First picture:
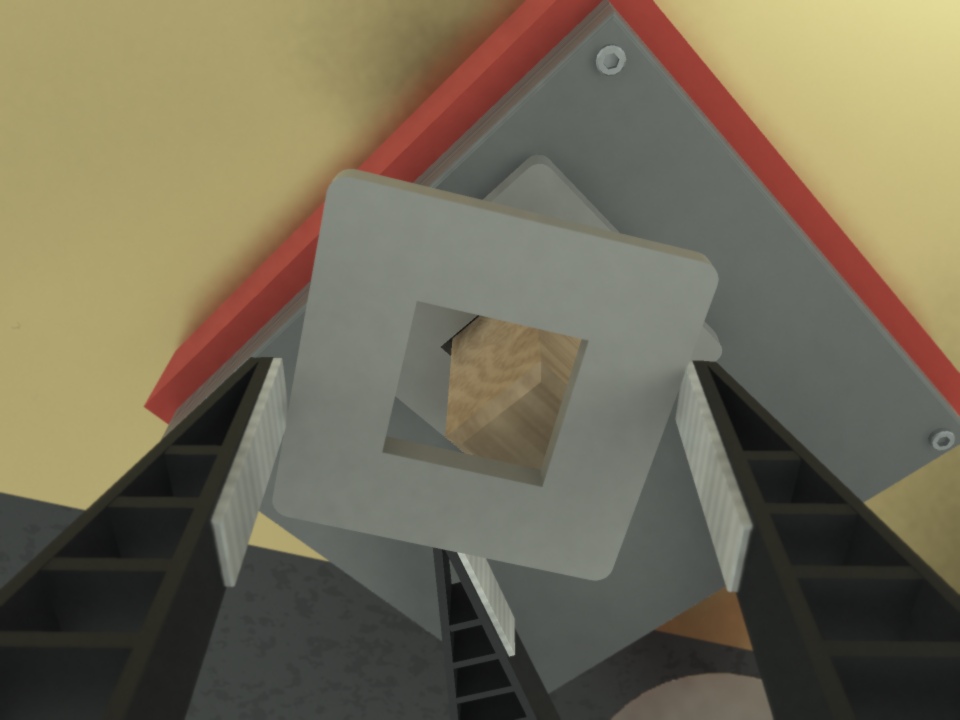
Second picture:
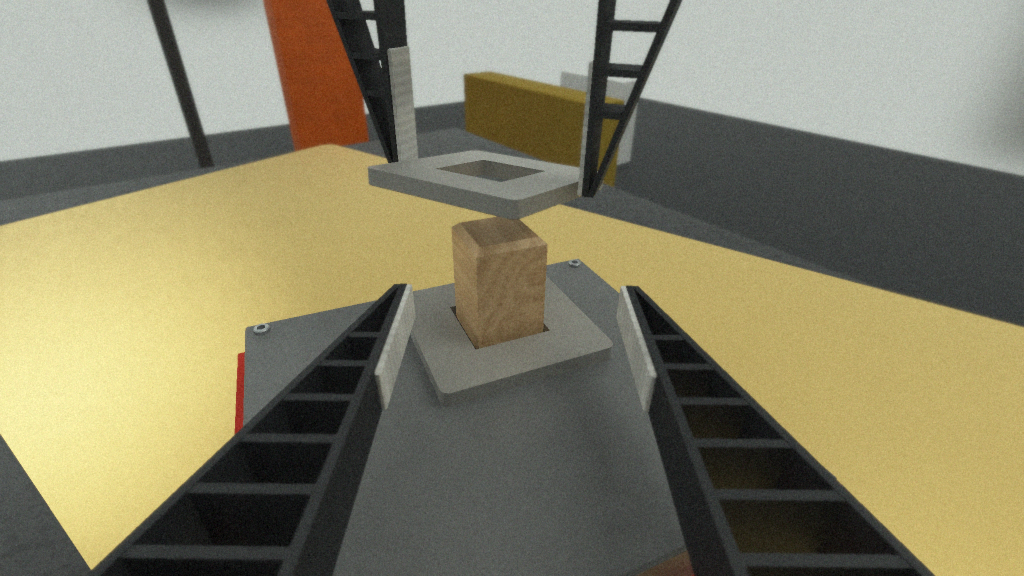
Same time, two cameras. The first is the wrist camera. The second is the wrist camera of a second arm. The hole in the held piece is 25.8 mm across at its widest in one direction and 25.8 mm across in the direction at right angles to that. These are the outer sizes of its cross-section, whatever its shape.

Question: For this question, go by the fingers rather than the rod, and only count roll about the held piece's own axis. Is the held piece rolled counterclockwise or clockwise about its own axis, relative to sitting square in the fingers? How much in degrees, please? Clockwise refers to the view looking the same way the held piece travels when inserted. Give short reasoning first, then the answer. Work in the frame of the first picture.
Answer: Across its leading end, its midline runs from (304, 343) to (655, 421)
Square in the fingers, that would run from (302, 381) to (663, 384)
So it's rolled about 13° clockwise
So: clockwise, 13°
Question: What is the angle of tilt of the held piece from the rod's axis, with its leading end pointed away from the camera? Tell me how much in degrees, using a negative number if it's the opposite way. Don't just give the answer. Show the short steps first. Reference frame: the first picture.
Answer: Leading end at (482, 383)
10 mm back along its center line: (482, 412)
If it were straight, that would be at (482, 420)
The difference has a component of 7.5 px toward the camera
At about 5.6 px/mm, that's 7.5 / 5.6 = 1.3 mm
Its rear end leans asin(1.3 / 10) = 7° that way, so its leading end points away from the camera
So: 7
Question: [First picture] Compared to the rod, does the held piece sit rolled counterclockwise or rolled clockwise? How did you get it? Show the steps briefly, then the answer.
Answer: Across its leading end, its midline runs from (304, 343) to (655, 421)
Matched to the rod, that would run from (349, 257) to (601, 494)
So it's rolled about 32° counterclockwise
So: counterclockwise
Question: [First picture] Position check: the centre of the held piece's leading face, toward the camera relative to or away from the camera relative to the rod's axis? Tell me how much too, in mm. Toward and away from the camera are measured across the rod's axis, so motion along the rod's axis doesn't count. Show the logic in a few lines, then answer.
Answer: The first picture: leading end at (482, 383), rod at (536, 445)
The second picture: leading end at (490, 186), rod at (497, 229)
Let g be the gap along the axis, d the offset away from the first picture's camera, and s the offset to the right in the first picture
s ≈ -8.6 mm
In the first picture it looks -10.3 mm out along the axis: 0.6 g + 0.8 d + 0.04 s = -10.3
In the second picture it looks 14.1 mm out along the axis: 0.91 g - 0.39 d - 0.14 s = 14.1
Solving: g = 6.7 mm, d = -17.5 mm
So: toward, 17.5 mm
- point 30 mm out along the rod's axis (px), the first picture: (545, 570)
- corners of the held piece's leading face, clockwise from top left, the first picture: (336, 164), (715, 255), (603, 564), (276, 495)
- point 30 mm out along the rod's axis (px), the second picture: (497, 128)
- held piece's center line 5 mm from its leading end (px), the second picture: (491, 170)
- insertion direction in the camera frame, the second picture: [-0.01, 0.86, 0.52]
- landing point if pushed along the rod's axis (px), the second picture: (491, 205)
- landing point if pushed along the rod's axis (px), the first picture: (483, 360)
